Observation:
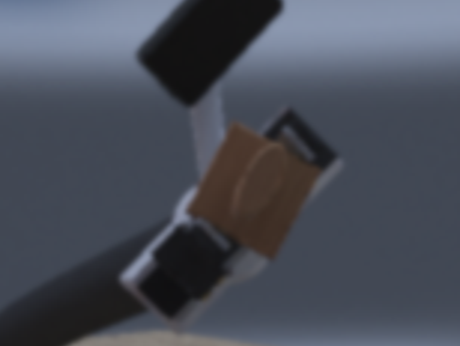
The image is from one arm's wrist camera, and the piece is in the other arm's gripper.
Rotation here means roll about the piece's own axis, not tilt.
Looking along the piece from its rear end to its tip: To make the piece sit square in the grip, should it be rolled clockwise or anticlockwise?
anticlockwise
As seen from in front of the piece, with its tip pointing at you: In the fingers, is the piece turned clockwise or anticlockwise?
anticlockwise
